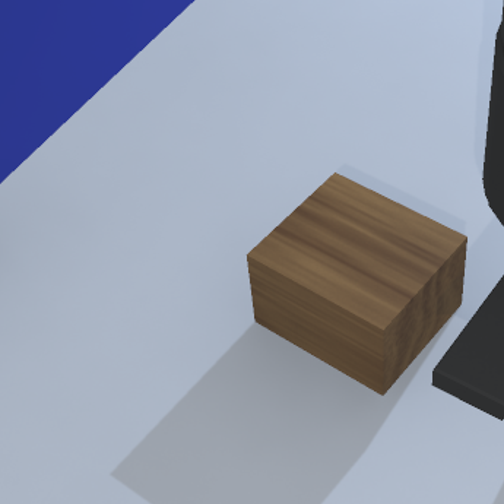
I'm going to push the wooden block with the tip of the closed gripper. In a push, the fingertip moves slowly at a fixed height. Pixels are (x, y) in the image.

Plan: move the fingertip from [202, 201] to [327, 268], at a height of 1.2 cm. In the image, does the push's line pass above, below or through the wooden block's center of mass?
Through it

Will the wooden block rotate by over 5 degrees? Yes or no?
No
